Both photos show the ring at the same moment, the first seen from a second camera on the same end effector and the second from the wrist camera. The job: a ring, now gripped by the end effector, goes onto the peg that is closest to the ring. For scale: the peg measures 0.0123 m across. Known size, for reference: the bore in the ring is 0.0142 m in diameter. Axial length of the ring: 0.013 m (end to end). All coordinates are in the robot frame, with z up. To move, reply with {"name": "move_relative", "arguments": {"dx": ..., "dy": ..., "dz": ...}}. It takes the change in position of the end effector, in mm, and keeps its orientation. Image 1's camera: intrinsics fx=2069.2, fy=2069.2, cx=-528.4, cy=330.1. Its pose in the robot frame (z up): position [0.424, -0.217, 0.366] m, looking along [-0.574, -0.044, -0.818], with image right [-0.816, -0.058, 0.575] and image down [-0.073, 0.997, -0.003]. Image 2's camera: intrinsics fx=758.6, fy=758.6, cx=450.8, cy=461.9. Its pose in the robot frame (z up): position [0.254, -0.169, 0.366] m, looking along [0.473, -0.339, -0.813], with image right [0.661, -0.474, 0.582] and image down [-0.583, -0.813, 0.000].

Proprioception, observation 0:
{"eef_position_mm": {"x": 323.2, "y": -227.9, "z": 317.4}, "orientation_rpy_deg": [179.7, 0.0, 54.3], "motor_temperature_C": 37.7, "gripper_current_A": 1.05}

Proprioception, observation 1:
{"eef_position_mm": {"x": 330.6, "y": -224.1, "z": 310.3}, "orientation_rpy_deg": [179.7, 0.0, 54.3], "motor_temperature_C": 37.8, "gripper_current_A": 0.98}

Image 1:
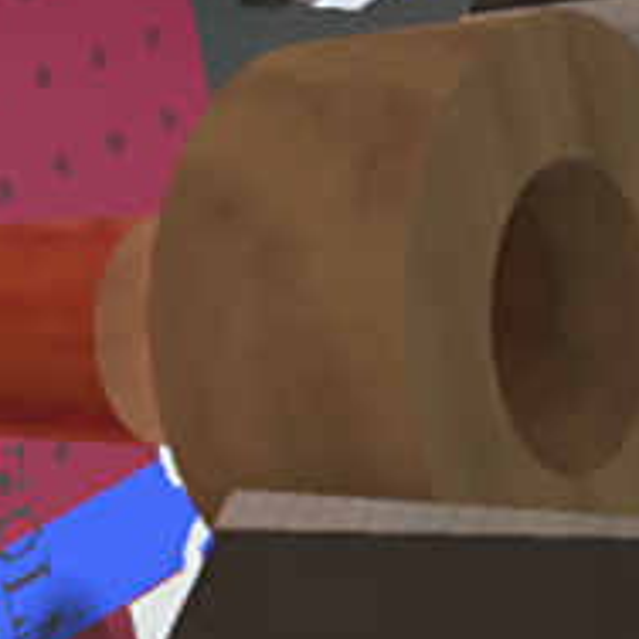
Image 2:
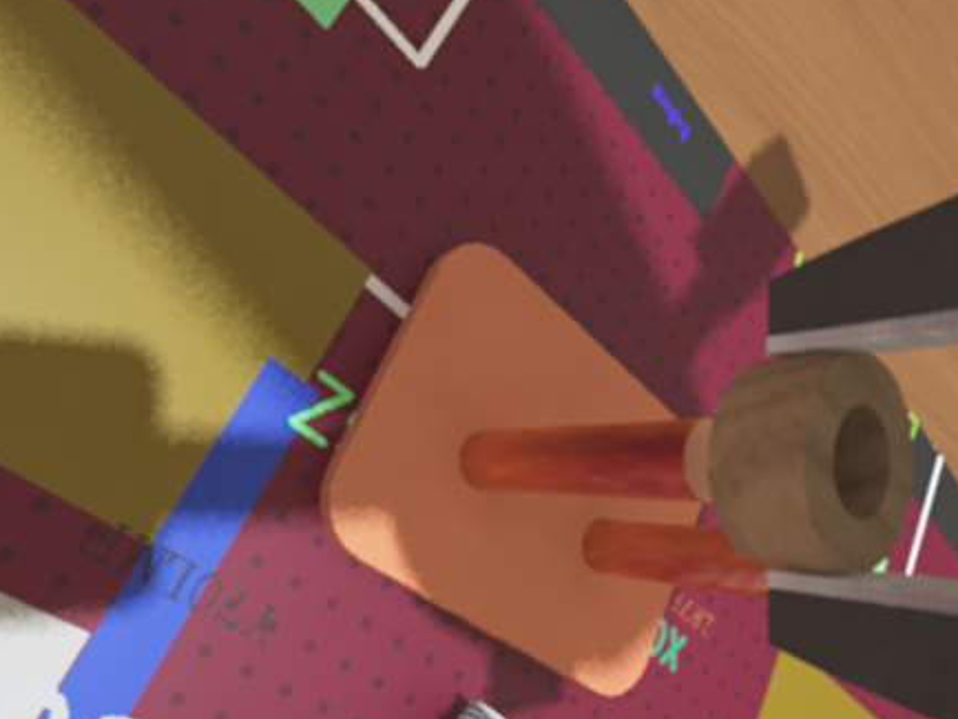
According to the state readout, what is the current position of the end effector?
{"x": 330.6, "y": -224.1, "z": 310.3}

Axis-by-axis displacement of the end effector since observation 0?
{"x": 7.4, "y": 3.8, "z": -7.1}

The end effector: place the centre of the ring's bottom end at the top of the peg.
{"name": "move_relative", "arguments": {"dx": -0.1, "dy": 0.4, "dz": -8.7}}
